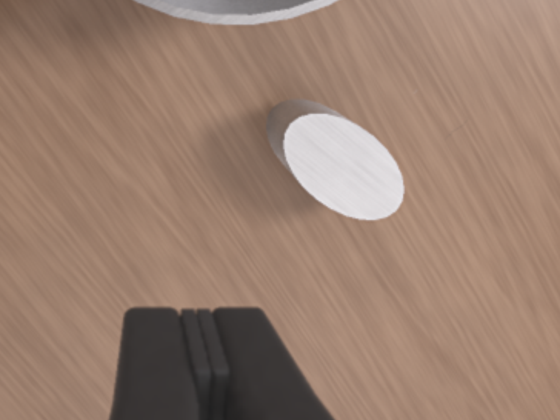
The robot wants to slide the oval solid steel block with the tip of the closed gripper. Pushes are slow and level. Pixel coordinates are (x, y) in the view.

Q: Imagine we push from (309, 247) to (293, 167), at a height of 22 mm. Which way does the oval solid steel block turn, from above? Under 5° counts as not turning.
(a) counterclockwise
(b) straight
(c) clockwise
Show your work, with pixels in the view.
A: In the view, it goes mostly up.
The center of mass is at (332, 157). Projected to the push's height, it's at (336, 161).
The push's line passes left of the center of mass.
Pushing up, left of the center of mass, turns it clockwise.
Answer: c
